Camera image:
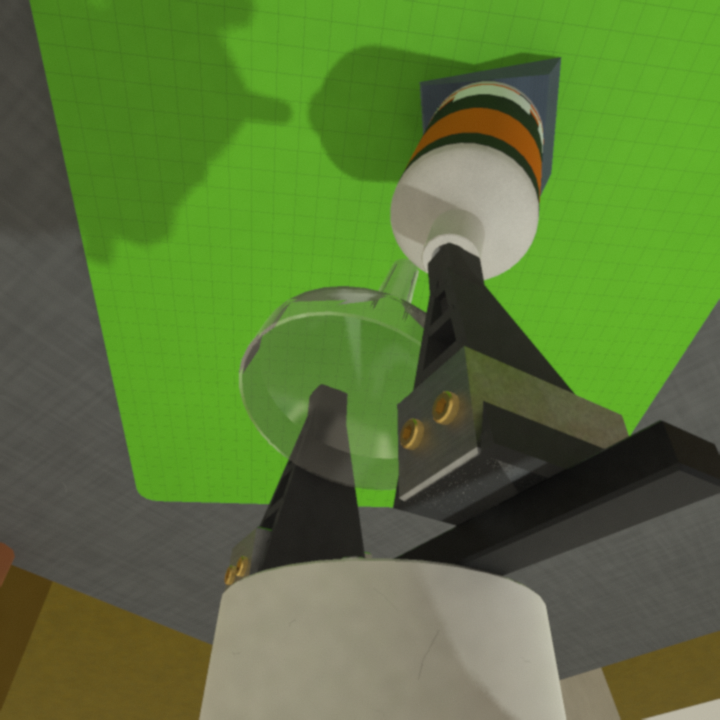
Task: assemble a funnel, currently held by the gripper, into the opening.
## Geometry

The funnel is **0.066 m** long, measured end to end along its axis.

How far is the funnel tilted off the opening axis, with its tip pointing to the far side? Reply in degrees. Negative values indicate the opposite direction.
3

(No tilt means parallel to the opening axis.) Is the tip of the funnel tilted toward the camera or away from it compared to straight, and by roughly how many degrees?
Away from the camera, 3°
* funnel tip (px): (404,270)
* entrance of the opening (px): (450,260)
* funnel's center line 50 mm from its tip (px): (366,367)
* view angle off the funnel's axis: 31 degrees
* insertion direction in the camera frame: [0.27, -0.65, 0.71]
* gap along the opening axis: 10 mm
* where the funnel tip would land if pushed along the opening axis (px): (411,254)
